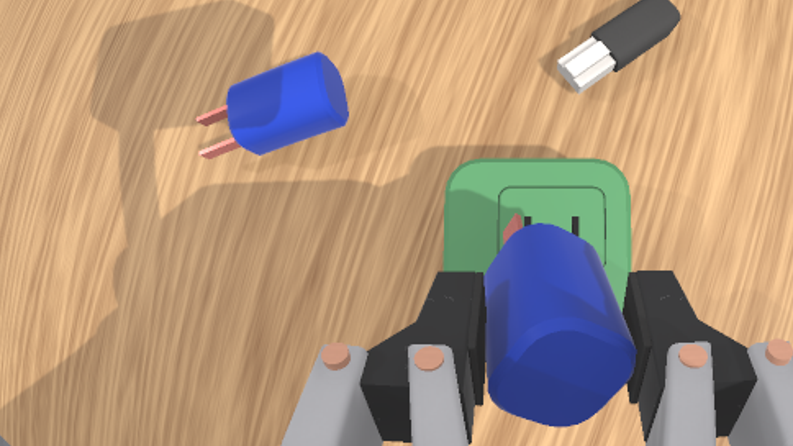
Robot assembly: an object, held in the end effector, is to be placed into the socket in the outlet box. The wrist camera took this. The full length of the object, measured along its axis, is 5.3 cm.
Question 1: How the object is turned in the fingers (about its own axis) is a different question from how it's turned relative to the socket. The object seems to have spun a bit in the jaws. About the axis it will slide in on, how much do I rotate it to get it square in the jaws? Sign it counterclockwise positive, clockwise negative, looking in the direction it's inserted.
32°
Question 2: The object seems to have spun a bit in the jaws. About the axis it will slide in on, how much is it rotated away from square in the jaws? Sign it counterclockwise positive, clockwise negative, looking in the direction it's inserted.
-32°
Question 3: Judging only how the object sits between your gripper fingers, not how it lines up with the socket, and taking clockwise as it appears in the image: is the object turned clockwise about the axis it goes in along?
Yes
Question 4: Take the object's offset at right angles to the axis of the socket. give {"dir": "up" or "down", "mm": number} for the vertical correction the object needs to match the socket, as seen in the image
{"dir": "up", "mm": 1.8}
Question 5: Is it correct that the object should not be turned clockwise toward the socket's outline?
Yes
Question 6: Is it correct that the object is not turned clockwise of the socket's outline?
No
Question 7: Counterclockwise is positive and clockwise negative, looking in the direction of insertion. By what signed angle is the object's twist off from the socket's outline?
-30°
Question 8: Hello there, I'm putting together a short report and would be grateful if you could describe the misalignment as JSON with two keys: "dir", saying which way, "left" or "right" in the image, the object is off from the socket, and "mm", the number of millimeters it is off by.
{"dir": "left", "mm": 5.2}
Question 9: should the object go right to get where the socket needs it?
yes
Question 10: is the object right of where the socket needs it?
no
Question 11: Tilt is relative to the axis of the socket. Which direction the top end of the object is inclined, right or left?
It is inclined to the right.
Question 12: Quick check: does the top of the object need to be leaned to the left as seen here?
Yes.
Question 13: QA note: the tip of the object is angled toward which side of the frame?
Left
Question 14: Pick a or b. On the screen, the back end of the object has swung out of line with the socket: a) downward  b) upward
a
